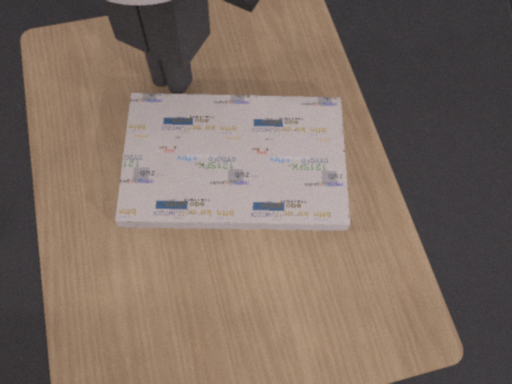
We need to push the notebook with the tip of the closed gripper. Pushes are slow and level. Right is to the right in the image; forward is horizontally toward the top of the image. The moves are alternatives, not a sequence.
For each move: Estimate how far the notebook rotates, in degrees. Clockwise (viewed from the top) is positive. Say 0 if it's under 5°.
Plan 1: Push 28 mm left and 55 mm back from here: -29
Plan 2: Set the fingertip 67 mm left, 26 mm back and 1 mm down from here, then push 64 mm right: 11
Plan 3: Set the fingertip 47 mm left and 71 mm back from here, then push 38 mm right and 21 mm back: -15
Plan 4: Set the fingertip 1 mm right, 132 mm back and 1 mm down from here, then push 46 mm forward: 16
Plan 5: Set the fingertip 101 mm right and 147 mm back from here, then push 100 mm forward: -36
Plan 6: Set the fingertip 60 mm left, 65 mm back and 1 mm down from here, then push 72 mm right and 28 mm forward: 17
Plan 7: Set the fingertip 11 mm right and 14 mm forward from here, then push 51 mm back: -16
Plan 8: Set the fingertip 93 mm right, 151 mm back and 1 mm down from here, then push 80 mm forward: -24
